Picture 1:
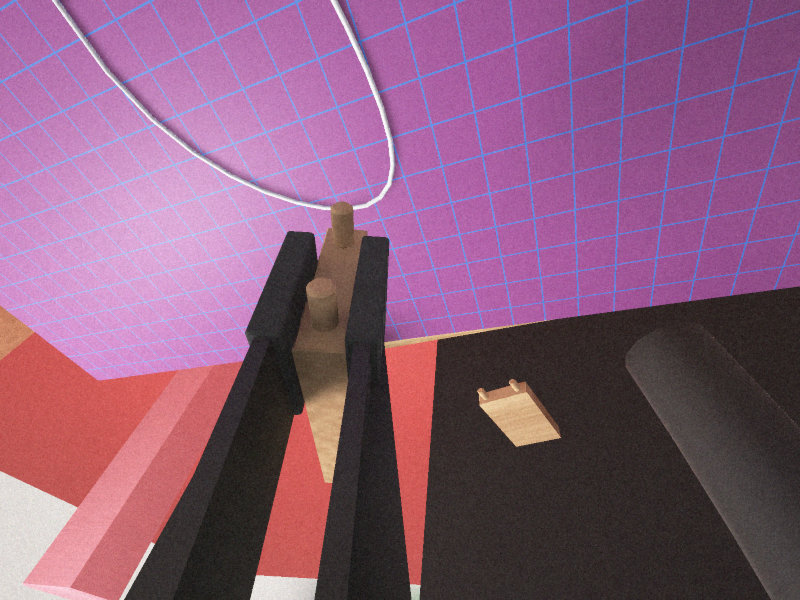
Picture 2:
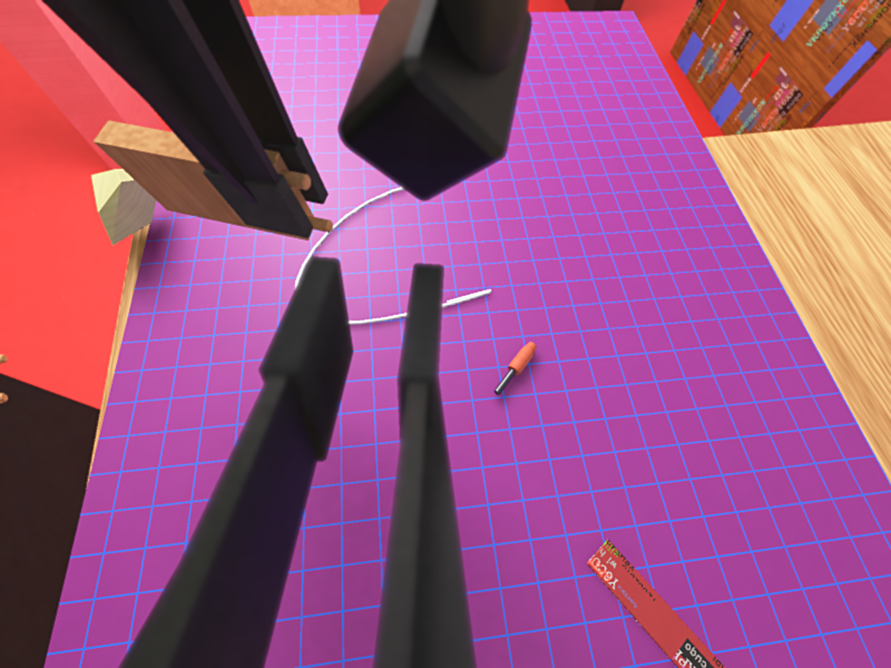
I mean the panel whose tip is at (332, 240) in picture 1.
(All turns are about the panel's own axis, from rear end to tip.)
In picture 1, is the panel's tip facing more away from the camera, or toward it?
toward
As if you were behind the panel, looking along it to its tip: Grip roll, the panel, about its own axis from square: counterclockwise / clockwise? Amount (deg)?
0°
